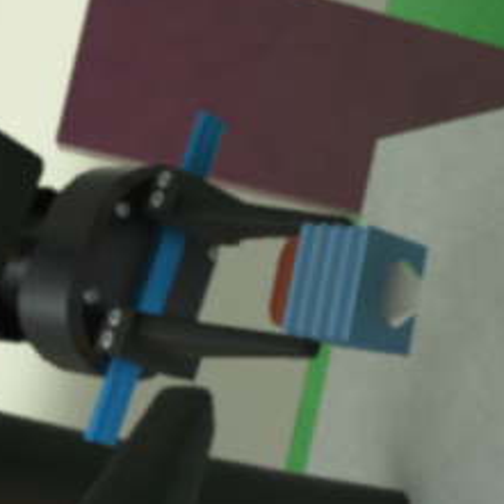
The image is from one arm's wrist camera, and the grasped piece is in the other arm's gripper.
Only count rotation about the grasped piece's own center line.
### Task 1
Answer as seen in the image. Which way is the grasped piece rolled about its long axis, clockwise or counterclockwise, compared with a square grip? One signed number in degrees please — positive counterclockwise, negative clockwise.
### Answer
8.0
